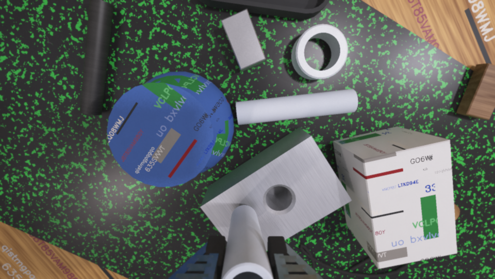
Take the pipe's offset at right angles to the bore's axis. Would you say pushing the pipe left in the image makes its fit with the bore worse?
Yes
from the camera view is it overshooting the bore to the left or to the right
to the left
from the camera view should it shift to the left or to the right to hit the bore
to the right
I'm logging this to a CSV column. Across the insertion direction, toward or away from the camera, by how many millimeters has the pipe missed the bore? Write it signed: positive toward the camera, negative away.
-5.8
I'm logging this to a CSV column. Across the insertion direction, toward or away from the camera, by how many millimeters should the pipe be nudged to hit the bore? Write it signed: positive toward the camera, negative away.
5.8
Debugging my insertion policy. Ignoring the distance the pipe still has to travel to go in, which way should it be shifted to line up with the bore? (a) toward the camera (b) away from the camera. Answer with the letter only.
a
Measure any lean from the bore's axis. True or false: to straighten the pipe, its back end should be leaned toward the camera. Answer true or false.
false
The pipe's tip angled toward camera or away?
away
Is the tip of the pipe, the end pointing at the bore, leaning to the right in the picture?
No
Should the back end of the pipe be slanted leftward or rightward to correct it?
It should be slanted leftward.
